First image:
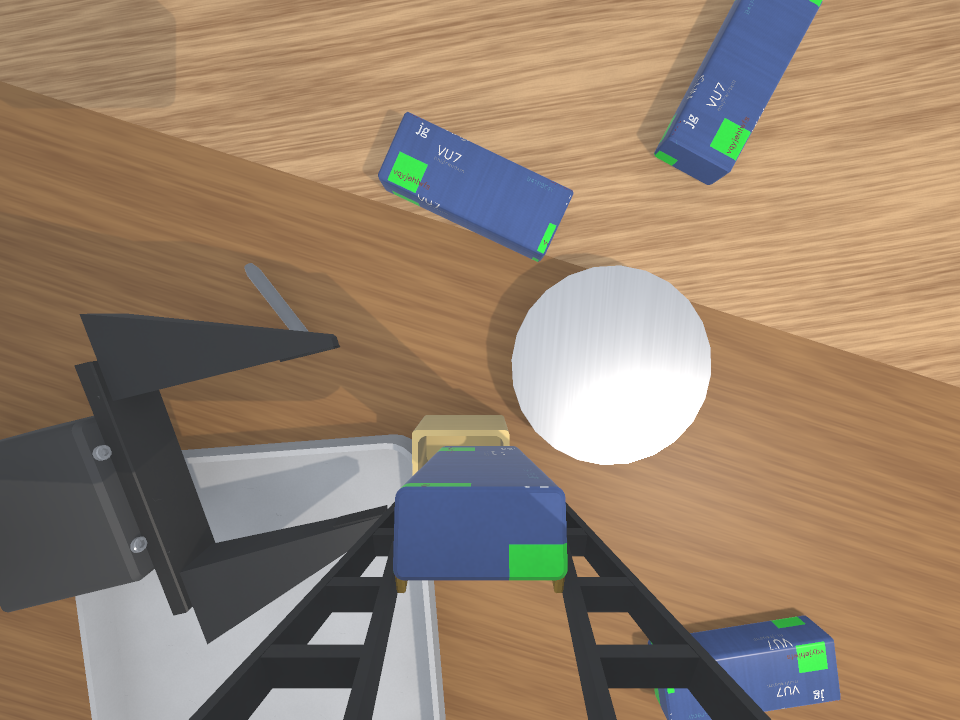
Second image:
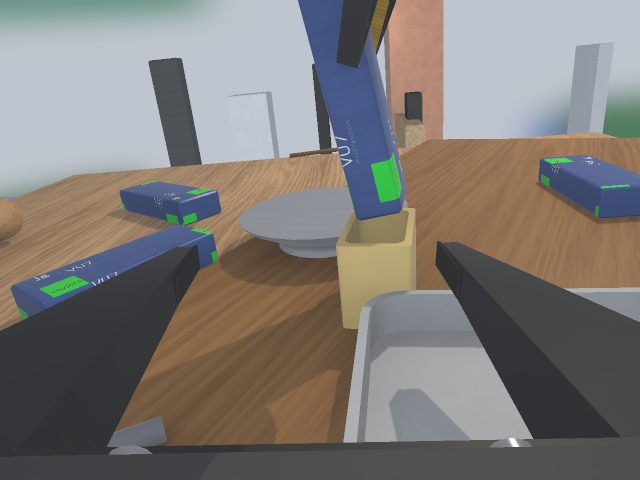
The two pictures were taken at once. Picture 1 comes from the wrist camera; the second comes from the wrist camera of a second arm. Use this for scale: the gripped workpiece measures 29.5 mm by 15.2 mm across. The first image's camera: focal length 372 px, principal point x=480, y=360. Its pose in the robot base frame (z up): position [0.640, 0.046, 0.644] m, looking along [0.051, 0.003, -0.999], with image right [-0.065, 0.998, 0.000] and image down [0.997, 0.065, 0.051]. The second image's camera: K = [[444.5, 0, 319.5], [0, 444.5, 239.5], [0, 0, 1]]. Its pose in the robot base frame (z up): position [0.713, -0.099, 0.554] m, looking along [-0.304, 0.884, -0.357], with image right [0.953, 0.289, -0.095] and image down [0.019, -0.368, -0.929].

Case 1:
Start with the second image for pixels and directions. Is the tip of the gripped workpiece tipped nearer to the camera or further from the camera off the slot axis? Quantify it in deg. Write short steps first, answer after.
If it were straight, the gripped workpiece would be seen about 73° from end-on
It's seen about 75° from end-on
Its rear end leans 75 - 73 = 2° further from the camera, so its tip points nearer to the camera
Final answer: 2 degrees nearer
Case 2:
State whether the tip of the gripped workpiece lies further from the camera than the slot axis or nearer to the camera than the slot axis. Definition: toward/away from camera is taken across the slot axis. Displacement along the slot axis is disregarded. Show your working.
The second image: tip at x=383, y=204, slot at x=378, y=225
The first image: tip at x=479, y=466, slot at x=460, y=459
Let g be the gap along the axis, d the offset away from the second image's camera, and s the offset to the right in the second image
s ≈ 1.9 mm
In the second image it looks 7.2 mm out along the axis: 0.94 g + 0.34 d = 7.2
In the first image it looks 7.4 mm across the axis (right is positive): 0.96 d + 0.27 s = 7.4
Solving: g = 5.1 mm, d = 7.2 mm
Final answer: Further
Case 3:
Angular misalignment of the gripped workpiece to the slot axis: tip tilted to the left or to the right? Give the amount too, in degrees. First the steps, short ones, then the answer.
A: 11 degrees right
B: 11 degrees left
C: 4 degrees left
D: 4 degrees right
Tip at x=383, y=204
50 mm back along its center line: x=346, y=55
If it were straight, that would be at x=376, y=49
The difference has a component of 29.9 px to the left
At about 3.23 px/mm, that's 29.9 / 3.23 = 9.3 mm
Its rear end leans asin(9.3 / 50) = 11° that way, so its tip points to the right
Final answer: A
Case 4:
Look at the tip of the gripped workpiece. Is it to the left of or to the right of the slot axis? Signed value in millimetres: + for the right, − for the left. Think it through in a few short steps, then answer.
Tip at x=383, y=204, slot at x=378, y=225
Gap along the axis ≈ 5.2 mm
Pushed straight in, it lands at x=384, y=218
Its miss has a component of 5.4 px to the right
Scale that way ≈ 2.92 px/mm
Offset = 5.4 / 2.92 = 1.8 mm
Final answer: 1.8
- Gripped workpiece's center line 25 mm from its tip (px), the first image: x=479, y=479
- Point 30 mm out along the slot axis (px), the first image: x=455, y=491
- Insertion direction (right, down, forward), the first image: [0.00, -0.05, 1.00]
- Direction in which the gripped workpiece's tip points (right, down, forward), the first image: [0.00, 0.14, 0.99]
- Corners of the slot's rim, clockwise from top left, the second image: x=358, y=210, x=409, y=209, x=404, y=243, x=343, y=243
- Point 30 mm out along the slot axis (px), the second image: x=374, y=135
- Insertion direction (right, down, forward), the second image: [0.09, 0.93, 0.36]
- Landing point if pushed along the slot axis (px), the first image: x=479, y=462
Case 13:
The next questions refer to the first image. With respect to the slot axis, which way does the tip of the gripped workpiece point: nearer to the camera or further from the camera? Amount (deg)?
11 degrees further
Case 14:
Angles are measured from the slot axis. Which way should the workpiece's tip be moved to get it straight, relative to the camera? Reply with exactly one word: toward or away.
toward
